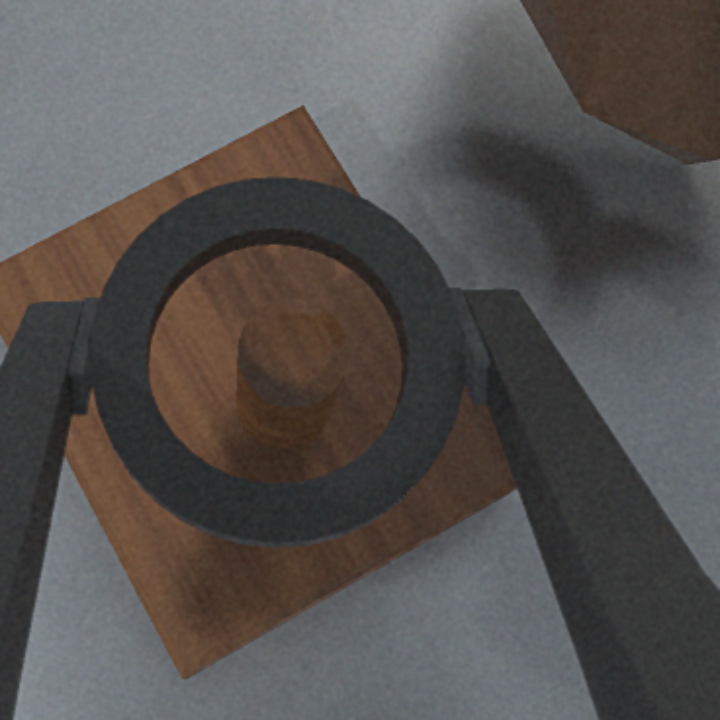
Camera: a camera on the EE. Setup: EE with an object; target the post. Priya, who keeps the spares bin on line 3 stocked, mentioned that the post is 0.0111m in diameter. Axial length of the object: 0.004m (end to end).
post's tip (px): (294, 347)
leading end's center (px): (275, 364)

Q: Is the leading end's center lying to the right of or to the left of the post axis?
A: left
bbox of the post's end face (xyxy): [257, 312, 330, 383]
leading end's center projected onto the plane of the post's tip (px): (271, 392)
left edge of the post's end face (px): (257, 347)

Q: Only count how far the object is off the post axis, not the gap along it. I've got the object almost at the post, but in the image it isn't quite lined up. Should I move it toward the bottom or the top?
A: top
